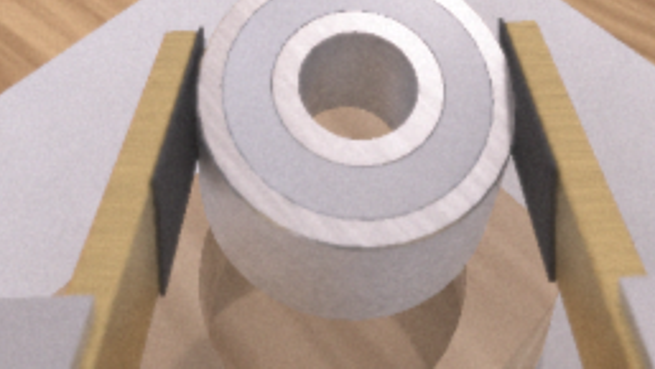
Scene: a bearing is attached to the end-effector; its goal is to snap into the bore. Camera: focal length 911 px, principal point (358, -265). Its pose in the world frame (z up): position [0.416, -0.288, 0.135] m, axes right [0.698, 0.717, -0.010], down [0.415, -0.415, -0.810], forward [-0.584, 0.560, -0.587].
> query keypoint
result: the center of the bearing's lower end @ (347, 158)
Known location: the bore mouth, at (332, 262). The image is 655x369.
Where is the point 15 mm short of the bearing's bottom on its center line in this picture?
(357, 91)

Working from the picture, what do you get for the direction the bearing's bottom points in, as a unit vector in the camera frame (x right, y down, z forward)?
[-0.08, 0.81, 0.58]

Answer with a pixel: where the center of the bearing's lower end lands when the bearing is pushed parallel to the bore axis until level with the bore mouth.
(350, 257)

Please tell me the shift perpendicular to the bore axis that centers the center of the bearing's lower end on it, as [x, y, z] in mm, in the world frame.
[-1.4, -2.4, 0.0]

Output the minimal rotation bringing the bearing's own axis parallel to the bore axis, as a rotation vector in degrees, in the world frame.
[4, -4, 0]

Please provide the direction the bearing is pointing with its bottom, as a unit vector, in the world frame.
[-0.06, -0.07, -1.00]

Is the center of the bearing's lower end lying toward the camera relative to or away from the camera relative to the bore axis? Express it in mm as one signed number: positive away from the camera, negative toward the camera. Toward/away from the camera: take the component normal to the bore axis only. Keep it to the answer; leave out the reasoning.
+1

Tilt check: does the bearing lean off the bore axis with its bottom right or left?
left

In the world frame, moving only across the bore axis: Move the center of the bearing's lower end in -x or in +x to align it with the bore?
-x

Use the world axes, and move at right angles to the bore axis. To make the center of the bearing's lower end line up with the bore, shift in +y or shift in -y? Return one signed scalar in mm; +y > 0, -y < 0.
-2

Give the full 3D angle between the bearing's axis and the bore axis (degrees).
5 deg
